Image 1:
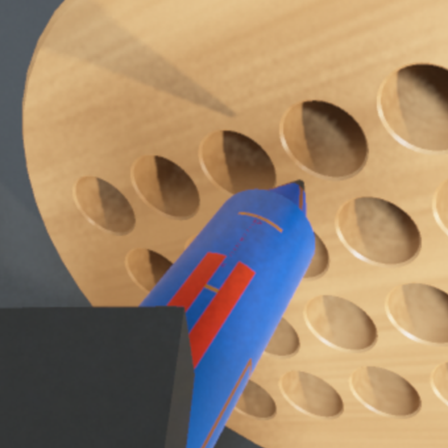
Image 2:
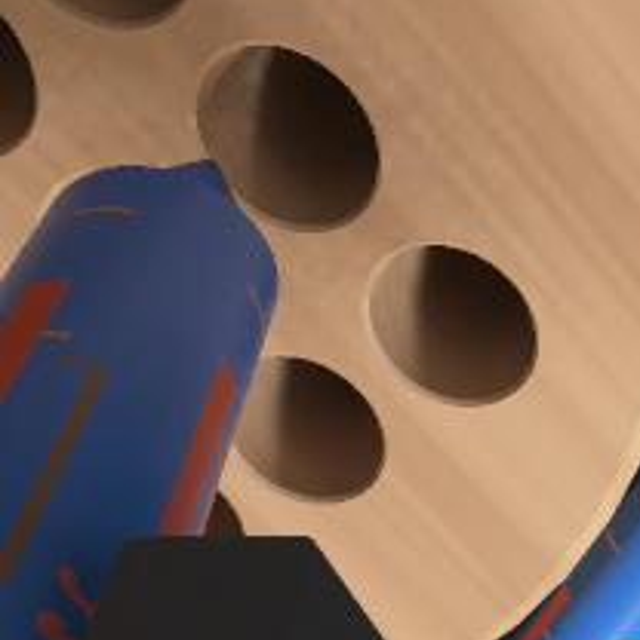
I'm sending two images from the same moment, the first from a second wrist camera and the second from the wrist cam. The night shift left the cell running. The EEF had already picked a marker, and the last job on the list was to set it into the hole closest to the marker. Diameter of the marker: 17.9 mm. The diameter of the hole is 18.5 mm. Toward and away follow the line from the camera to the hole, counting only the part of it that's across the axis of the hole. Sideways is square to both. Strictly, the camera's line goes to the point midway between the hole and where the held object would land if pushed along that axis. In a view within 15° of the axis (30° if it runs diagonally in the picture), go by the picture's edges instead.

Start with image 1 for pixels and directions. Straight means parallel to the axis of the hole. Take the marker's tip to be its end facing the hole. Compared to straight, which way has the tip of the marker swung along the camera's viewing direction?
Away from the camera
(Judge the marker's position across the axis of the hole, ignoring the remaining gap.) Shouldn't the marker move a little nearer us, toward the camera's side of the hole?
Yes
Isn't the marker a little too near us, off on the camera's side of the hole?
No
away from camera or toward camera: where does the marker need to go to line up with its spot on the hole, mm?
toward camera, 2.4 mm
